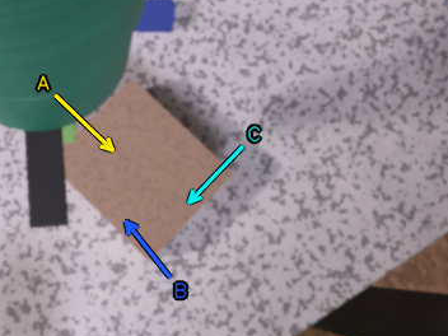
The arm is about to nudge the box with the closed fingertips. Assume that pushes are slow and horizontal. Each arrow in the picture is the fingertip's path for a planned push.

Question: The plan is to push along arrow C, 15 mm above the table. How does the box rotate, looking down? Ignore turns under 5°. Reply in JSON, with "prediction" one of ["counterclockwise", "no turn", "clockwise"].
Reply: {"prediction": "clockwise"}
